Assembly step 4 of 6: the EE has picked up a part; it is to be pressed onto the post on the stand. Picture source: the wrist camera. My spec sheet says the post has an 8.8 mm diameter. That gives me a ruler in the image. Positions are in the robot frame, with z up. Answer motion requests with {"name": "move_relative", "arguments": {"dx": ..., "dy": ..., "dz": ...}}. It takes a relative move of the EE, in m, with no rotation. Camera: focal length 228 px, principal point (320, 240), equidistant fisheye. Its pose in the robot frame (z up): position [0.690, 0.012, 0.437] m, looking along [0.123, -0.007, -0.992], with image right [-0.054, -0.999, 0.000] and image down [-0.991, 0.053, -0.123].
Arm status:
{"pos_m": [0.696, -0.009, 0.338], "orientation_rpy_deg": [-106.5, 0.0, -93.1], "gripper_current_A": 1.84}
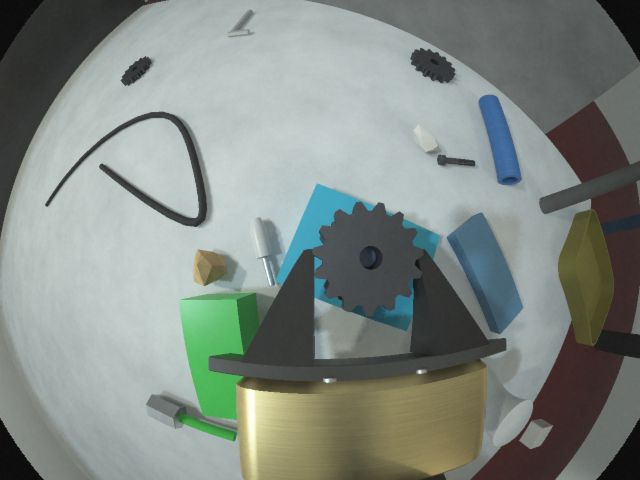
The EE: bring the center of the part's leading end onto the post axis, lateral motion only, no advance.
{"name": "move_relative", "arguments": {"dx": 0.001, "dy": 0.000, "dz": 0.000}}
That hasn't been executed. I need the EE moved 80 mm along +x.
{"name": "move_relative", "arguments": {"dx": 0.080, "dy": 0.000, "dz": 0.000}}
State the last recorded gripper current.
1.84 A
